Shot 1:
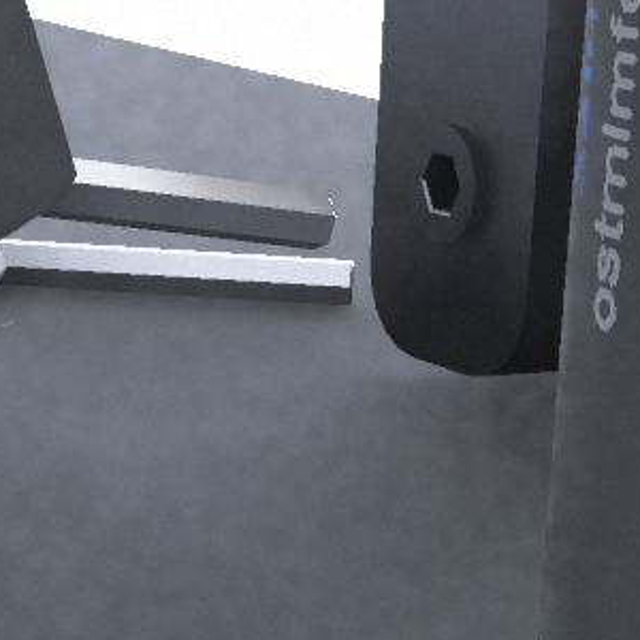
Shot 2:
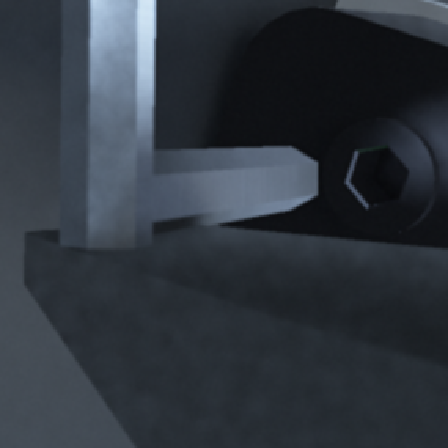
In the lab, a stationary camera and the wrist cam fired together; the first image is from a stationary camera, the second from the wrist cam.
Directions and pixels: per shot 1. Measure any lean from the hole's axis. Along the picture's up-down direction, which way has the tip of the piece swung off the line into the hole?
Downward
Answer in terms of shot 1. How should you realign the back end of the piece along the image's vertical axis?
Tilt it down
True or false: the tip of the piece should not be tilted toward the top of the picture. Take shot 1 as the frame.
False
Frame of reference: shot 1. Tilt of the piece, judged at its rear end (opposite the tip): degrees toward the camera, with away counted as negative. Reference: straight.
-4.5°
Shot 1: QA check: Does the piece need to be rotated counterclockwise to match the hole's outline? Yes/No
No
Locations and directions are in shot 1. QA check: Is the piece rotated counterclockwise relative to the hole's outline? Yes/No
Yes
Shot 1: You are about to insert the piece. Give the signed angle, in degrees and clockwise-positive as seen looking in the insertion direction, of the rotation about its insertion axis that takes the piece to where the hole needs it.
+18.5°
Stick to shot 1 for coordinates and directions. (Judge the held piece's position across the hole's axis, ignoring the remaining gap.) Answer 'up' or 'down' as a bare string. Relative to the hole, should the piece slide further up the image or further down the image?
up
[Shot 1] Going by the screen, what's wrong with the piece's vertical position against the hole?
It's low
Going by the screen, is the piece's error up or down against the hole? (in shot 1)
The error is down on the screen.
